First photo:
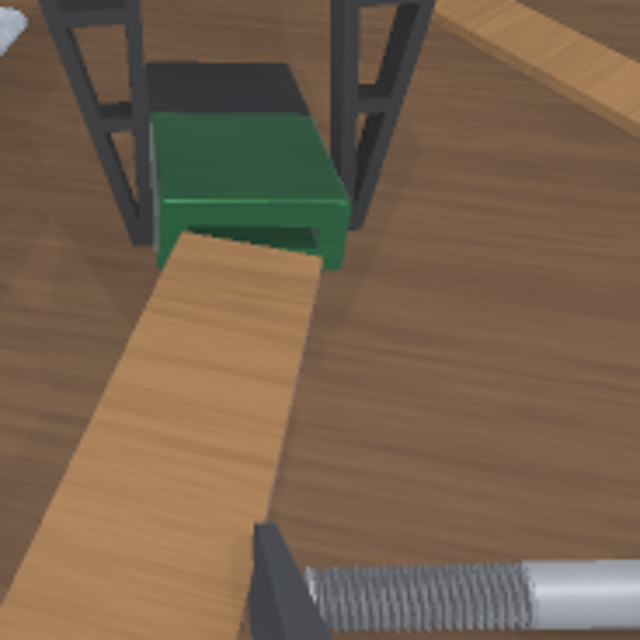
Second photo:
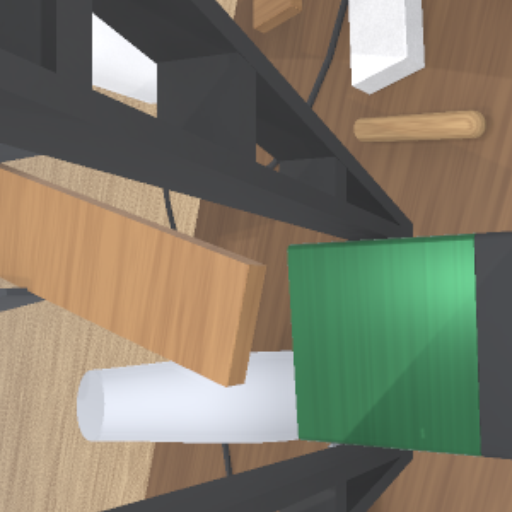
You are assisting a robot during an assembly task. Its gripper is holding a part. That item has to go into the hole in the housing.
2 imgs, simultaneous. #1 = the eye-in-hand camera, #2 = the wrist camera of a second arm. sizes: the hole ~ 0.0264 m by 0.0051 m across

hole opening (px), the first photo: (253, 237)
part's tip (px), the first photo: (250, 254)
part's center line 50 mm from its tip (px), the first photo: (183, 445)
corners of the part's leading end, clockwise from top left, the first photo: (182, 230), (322, 256), (319, 278), (180, 252)
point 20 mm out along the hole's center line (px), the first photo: (268, 297)
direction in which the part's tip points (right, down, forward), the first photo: [0.28, -0.45, 0.85]
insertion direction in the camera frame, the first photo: [-0.04, -0.48, 0.88]
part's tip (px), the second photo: (246, 326)
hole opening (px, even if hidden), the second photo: (321, 340)
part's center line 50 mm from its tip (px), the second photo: (87, 257)
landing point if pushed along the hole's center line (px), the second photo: (301, 327)
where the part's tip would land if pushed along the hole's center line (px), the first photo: (240, 213)
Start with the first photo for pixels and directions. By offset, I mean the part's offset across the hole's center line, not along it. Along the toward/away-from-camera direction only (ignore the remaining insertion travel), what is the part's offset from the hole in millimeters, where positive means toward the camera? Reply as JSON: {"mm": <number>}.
{"mm": 6.0}
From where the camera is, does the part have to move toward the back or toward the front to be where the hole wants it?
back
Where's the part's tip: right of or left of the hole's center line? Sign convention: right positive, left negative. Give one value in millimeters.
-1.4
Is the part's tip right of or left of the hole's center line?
left
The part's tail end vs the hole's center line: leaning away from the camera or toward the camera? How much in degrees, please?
toward, 5.5°
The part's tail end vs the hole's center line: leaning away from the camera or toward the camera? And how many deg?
toward, 5.5°
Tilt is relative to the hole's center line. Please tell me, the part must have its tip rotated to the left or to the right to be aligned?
To the left.
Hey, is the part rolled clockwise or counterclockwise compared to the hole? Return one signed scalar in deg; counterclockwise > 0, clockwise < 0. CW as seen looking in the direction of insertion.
0.0
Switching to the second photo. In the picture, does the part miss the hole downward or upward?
It misses upward in the picture.
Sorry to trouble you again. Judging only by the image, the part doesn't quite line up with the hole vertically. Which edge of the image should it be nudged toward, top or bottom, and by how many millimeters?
Bottom, 2.6 mm
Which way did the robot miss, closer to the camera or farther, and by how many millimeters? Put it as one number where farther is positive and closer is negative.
-5.6 mm
